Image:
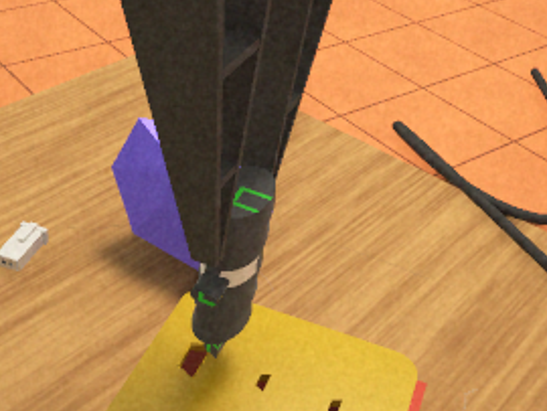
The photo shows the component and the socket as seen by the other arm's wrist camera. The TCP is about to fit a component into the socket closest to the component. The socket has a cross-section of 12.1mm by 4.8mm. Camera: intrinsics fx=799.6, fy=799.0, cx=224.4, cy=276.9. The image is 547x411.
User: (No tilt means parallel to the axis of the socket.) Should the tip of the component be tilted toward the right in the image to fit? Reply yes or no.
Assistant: yes
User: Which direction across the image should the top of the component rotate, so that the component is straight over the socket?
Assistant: Left
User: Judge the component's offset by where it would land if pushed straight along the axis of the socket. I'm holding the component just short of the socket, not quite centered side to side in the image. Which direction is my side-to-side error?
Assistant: Rightward.
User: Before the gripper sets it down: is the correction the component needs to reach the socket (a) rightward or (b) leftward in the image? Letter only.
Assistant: b
